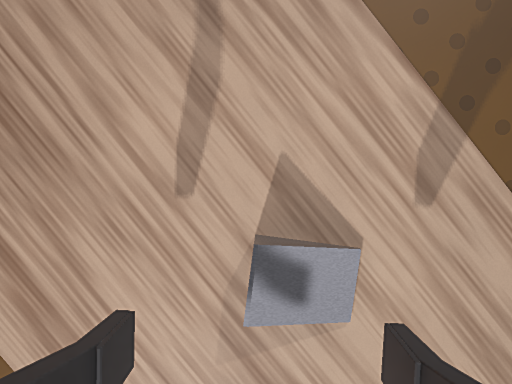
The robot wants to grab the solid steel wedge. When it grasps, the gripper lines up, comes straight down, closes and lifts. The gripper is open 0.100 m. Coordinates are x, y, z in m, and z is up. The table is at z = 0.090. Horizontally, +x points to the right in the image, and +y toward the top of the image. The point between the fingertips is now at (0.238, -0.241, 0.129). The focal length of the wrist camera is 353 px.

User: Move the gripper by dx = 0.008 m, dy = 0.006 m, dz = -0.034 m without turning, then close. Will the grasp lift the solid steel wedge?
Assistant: No.

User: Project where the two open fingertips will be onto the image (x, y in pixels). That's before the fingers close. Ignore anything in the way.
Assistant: (176, 293) and (376, 303)

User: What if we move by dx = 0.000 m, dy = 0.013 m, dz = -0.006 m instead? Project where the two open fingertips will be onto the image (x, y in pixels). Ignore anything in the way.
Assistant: (139, 302) and (378, 313)
